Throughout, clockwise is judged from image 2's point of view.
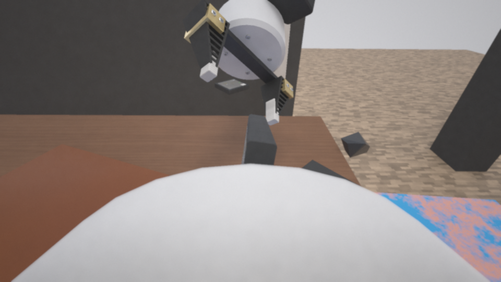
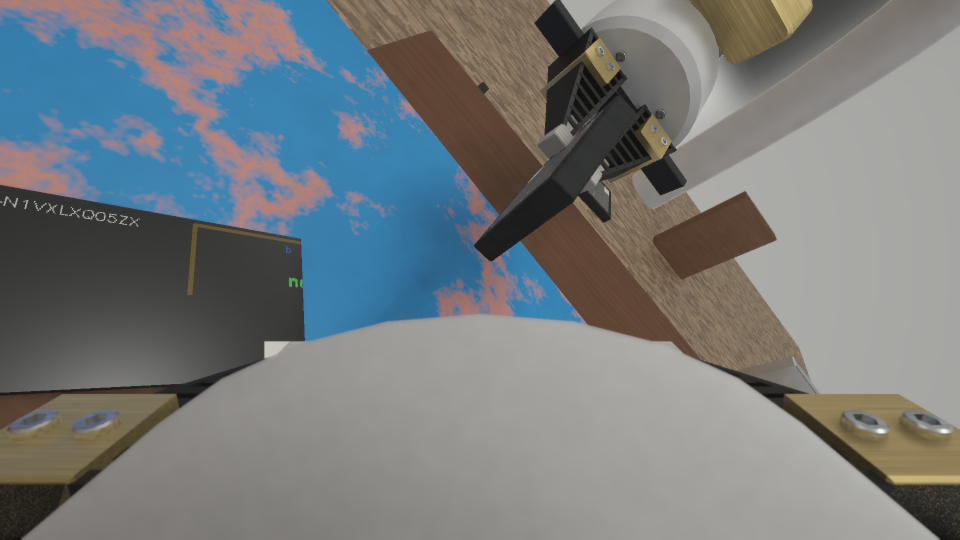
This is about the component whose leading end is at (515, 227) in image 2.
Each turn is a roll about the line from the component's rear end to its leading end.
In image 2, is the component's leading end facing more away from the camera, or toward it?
toward
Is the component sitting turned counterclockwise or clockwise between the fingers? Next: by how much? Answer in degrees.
9 degrees counterclockwise
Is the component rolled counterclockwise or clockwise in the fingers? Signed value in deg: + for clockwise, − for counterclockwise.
-9
